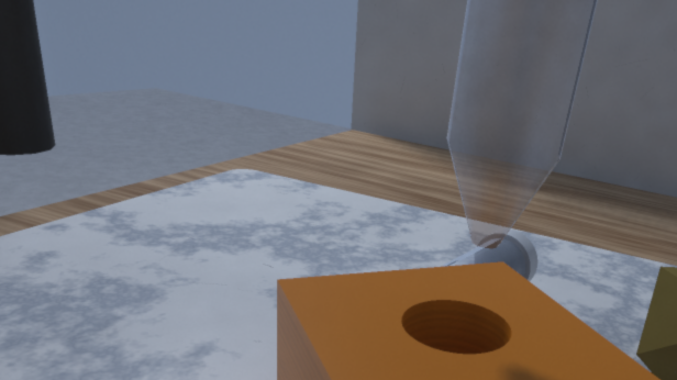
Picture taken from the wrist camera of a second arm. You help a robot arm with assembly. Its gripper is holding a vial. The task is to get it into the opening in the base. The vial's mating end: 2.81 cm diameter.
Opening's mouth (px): (456, 324)
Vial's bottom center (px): (485, 243)
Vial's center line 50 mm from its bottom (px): (524, 38)
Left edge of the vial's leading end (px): (472, 240)
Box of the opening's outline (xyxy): [401, 299, 511, 353]
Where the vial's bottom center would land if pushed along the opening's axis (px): (471, 327)
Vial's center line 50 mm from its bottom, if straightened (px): (518, 37)
